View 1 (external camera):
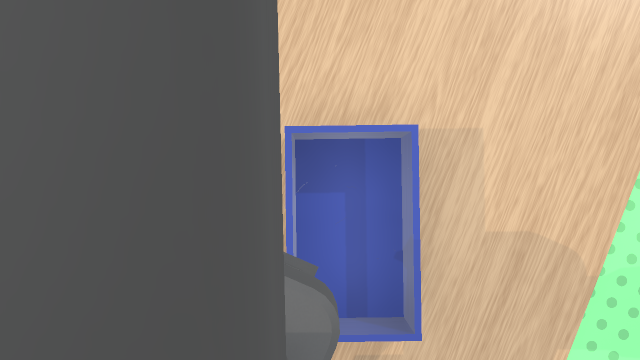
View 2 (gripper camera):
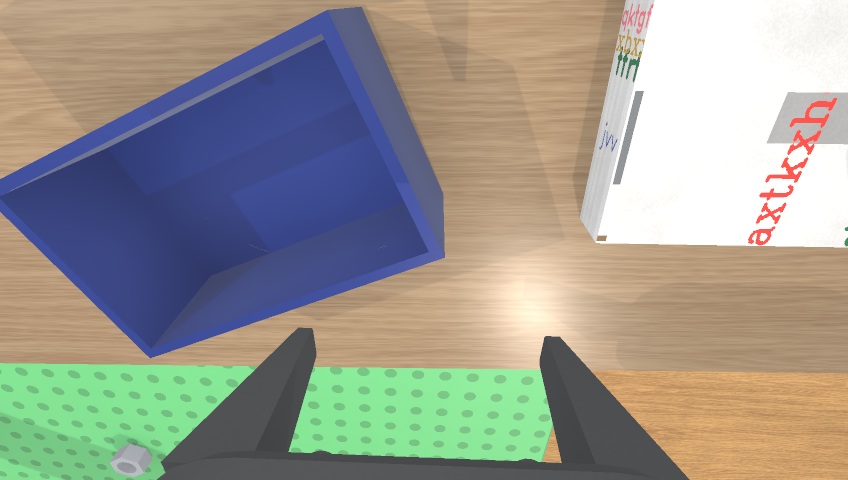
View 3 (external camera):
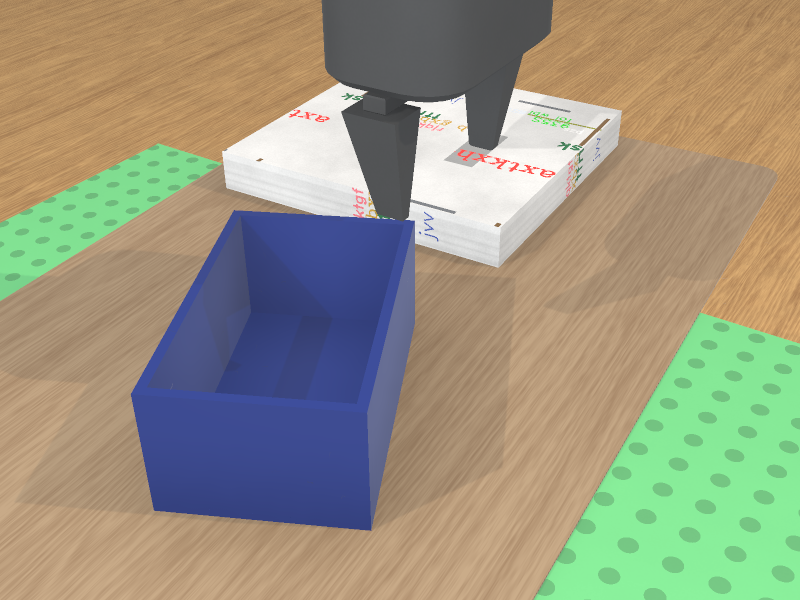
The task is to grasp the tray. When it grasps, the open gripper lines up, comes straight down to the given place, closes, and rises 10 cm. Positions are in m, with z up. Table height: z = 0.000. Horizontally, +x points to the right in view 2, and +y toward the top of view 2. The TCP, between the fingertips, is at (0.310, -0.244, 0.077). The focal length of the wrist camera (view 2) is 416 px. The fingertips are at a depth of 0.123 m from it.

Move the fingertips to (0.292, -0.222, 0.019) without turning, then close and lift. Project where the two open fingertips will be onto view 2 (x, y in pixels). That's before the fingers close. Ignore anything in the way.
(298, 192) and (470, 197)

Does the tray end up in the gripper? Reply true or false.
true
